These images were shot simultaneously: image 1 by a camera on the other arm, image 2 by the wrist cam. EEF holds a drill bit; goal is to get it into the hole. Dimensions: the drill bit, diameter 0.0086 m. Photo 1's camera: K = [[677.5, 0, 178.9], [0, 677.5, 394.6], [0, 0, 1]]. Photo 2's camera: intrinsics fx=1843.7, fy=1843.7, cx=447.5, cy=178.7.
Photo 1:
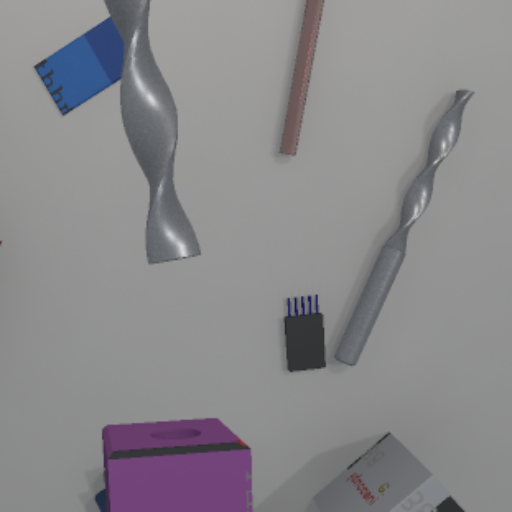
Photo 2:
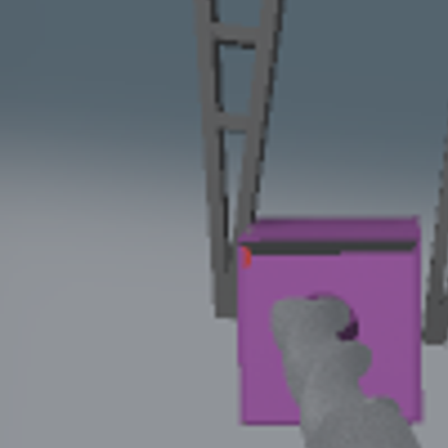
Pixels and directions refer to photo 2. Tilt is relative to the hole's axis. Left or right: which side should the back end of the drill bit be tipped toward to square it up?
Left
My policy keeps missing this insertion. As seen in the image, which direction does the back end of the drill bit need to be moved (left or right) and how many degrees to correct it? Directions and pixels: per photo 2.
Left, 8 degrees
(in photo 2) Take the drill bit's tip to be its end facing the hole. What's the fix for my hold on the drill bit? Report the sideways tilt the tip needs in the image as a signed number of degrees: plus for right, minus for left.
8°
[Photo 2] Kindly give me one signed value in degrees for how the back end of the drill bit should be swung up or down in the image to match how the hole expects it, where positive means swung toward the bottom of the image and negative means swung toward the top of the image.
-3°
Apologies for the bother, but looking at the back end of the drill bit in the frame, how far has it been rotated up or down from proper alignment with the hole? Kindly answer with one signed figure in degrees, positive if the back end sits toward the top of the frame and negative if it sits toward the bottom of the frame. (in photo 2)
-3°
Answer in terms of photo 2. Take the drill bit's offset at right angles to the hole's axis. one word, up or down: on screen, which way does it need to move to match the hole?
down
